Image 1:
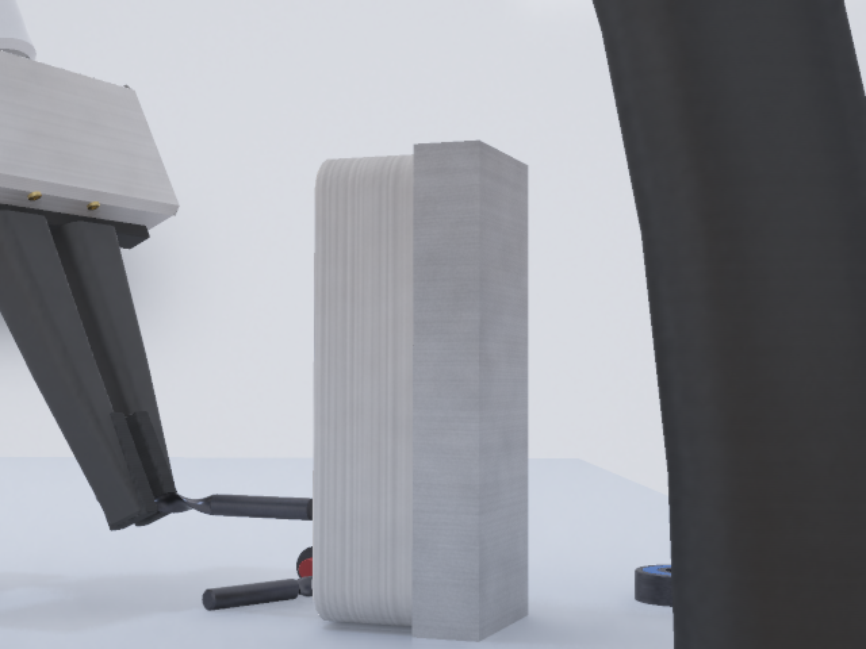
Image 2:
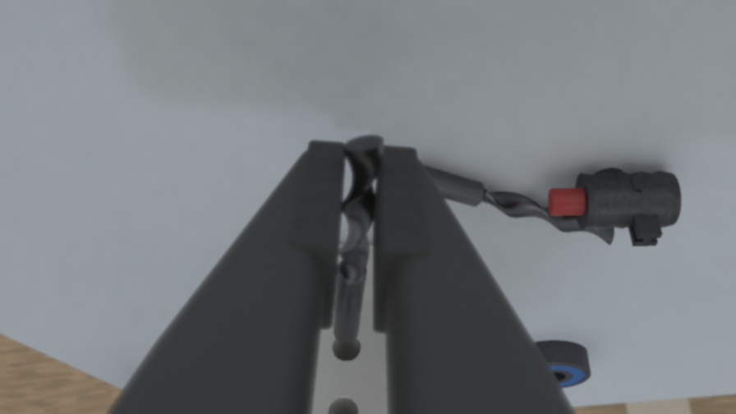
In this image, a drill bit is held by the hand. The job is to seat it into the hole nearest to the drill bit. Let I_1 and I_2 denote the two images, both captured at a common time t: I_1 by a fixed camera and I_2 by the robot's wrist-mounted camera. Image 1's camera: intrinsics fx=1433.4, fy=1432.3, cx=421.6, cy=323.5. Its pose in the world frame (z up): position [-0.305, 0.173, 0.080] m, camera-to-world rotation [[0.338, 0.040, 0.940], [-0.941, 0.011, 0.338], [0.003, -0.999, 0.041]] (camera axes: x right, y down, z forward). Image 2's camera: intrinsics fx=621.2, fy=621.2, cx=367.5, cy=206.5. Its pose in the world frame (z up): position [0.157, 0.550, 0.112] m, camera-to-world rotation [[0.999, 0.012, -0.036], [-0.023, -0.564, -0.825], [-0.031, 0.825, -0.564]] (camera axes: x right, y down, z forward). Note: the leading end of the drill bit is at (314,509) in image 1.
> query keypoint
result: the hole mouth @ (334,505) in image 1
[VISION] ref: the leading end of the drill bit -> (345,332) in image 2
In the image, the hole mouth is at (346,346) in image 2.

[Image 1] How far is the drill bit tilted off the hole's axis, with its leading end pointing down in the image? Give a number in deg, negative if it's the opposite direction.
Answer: 1

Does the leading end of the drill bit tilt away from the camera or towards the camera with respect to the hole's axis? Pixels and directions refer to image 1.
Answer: towards
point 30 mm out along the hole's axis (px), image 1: (255,502)
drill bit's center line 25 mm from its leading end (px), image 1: (251,506)
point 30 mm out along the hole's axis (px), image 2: (341,305)
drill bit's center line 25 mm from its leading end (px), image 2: (349,295)
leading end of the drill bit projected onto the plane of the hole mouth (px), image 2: (346,341)
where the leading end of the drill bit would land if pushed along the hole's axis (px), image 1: (334,510)

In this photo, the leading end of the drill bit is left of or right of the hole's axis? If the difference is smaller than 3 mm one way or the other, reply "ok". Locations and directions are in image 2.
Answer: ok

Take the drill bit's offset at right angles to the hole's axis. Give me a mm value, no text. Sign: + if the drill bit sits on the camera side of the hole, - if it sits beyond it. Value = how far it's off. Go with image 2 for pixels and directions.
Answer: -1.7

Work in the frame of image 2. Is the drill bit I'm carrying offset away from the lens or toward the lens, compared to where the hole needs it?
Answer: It's offset away from the lens.

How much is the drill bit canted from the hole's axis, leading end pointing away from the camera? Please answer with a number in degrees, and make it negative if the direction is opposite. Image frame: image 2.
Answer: 1

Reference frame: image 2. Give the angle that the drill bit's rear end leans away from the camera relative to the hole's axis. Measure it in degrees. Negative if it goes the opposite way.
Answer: -1
